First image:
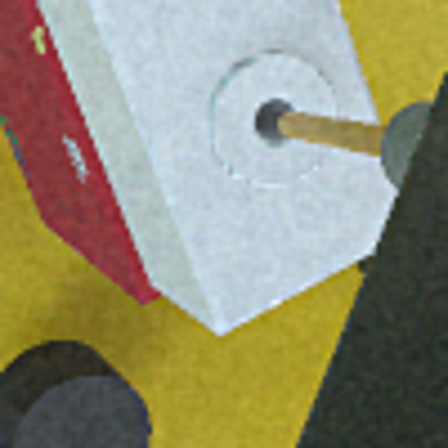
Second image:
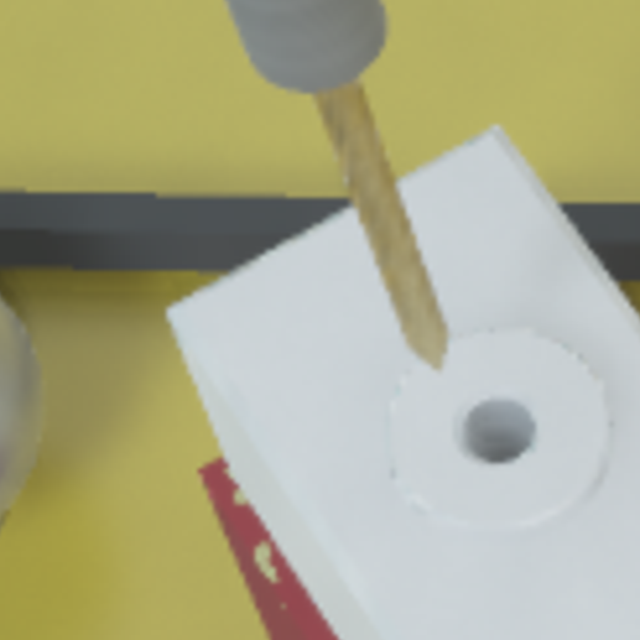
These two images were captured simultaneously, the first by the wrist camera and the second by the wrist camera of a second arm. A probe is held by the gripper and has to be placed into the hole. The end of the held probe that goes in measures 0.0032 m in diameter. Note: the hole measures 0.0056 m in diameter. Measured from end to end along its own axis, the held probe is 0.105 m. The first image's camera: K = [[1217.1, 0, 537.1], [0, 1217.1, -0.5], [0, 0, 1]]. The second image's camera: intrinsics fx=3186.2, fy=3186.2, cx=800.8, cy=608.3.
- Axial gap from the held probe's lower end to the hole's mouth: 9 mm
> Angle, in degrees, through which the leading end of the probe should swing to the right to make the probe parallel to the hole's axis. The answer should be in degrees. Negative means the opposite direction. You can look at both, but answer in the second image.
-3
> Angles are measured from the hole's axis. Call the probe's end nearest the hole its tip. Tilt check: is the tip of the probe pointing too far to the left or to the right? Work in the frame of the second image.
right
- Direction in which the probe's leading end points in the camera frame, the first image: [-0.51, 0.03, 0.86]
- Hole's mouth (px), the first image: (277, 120)
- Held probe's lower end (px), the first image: (279, 122)
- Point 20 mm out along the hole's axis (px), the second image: (469, 297)
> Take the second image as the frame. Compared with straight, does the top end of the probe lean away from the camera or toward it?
away
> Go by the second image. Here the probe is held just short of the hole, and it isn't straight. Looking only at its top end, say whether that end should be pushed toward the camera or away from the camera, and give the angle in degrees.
Toward the camera, 3°
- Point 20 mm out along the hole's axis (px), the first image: (342, 139)
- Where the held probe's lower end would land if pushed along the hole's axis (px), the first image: (253, 114)
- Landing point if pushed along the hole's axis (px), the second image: (452, 423)
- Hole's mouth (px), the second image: (497, 425)
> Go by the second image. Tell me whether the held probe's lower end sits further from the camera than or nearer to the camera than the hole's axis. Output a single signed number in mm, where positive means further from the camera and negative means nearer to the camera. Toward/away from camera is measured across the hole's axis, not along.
1
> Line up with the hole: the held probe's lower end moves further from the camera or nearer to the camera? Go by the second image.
Nearer
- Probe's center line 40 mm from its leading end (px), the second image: (322, 50)
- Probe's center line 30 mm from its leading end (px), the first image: (375, 140)
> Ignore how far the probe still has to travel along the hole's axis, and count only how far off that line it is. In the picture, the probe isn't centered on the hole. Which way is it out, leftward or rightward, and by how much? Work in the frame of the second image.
Leftward, 3 mm
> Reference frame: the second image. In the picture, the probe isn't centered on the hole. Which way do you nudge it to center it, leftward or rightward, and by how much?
Rightward, 3 mm
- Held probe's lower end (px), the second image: (439, 370)
